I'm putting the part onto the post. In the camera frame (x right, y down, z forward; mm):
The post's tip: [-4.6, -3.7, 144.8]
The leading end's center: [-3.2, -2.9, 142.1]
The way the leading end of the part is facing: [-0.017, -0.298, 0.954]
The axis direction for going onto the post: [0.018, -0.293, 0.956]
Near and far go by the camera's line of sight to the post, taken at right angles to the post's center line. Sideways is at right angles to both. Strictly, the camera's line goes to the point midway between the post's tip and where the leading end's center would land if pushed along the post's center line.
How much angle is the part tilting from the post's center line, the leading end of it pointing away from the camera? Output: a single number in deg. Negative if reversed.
0

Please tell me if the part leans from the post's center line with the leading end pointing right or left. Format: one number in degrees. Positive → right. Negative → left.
-2

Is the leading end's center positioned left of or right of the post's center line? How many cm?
Right, 0.14 cm
